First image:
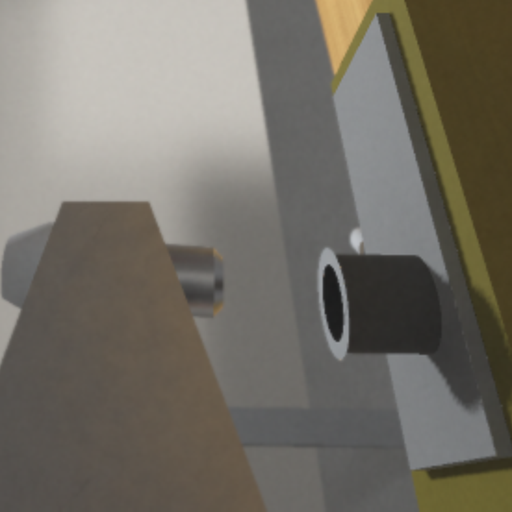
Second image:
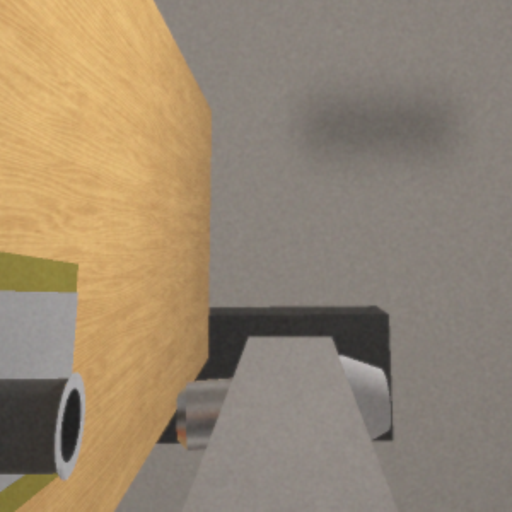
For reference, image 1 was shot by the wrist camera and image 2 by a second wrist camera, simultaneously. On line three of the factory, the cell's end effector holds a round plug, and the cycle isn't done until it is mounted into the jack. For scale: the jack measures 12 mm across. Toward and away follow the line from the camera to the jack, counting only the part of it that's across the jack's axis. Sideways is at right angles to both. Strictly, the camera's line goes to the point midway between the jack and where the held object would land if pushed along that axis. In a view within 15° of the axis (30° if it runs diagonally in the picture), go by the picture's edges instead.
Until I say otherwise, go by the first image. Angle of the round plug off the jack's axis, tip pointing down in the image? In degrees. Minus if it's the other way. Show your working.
Tip at [222, 282]
30 mm back along its center line: [52, 270]
If it were straight, that would be at [50, 280]
The difference has a component of 10.5 px up in the image
At about 6.18 px/mm, that's 10.5 / 6.18 = 1.7 mm
Its back end leans asin(1.7 / 30) = 3° that way, so its tip points down in the image
Answer: +3
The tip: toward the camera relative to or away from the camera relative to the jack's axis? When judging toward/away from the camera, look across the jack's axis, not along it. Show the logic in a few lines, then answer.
The first image: tip at [222, 282], jack at [332, 302]
The second image: tip at [178, 416], jack at [71, 424]
Let g be the gap along the axis, d the offset away from the first image's camera, and s the offset downward in the first image
s ≈ -2.9 mm
In the first image it looks 18.1 mm out along the axis: 0.96 g + 0.27 d = 18.1
In the second image it looks -1.1 mm across the axis (down is positive): -1.0 d - 0.07 s = -1.1
Solving: g = 18.5 mm, d = 1.3 mm
Answer: Away
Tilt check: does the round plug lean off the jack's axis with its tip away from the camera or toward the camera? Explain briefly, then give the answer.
If it were straight, the round plug would be seen about 82° from end-on
It's seen about 86° from end-on
Its back end leans 86 - 82 = 4° away from the camera, so its tip points toward the camera
Answer: Toward
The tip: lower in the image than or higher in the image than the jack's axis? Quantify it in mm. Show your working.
Tip at [222, 282], jack at [332, 302]
Gap along the axis ≈ 18.5 mm
Pushed straight in, it lands at [328, 283]
Its miss has a component of 18.4 px up in the image
Scale that way ≈ 6.44 px/mm
Offset = 18.4 / 6.44 = 2.9 mm
Answer: Higher, 2.9 mm
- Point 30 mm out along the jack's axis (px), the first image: [156, 299]
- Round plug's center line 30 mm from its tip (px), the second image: [341, 402]
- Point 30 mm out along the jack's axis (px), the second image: [240, 422]
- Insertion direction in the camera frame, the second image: [-1.00, 0.00, -0.02]
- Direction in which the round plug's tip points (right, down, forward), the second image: [-0.99, 0.04, -0.10]
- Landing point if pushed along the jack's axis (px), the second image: [76, 417]
